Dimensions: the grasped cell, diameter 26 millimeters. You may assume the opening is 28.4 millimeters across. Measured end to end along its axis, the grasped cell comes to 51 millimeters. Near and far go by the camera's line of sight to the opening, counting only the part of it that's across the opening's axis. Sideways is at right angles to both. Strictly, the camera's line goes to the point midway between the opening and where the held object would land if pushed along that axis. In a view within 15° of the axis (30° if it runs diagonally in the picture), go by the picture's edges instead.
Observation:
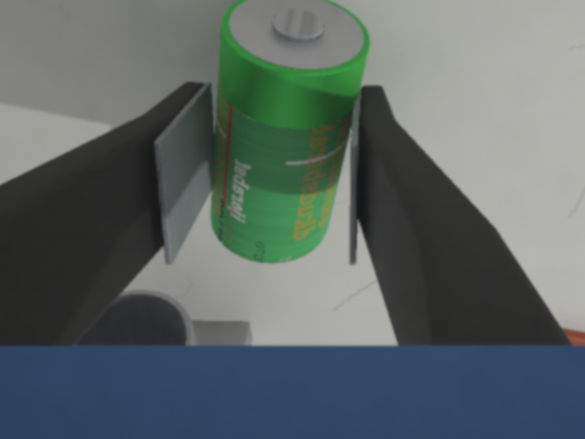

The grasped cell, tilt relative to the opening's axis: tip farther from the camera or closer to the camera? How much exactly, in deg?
farther, 4.3°

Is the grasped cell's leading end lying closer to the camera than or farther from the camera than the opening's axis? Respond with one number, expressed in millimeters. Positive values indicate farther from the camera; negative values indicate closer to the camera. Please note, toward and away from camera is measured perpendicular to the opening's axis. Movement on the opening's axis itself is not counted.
2

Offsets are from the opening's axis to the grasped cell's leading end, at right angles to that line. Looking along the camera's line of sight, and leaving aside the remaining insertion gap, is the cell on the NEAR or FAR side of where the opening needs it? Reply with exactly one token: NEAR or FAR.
FAR

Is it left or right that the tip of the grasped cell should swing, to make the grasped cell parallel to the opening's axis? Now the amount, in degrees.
right, 9.1°

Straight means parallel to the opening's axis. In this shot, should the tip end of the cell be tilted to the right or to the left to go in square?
It should be tilted to the right.

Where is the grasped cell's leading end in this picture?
[270, 216]

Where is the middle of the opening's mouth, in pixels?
[121, 347]

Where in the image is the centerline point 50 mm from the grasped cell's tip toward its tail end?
[297, 28]

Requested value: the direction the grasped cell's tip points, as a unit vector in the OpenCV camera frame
[-0.21, 0.76, 0.61]

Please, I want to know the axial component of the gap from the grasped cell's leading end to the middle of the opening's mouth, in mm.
26 mm

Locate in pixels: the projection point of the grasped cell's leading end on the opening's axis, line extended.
[92, 276]

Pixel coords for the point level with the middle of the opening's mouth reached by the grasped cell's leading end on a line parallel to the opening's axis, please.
[279, 287]
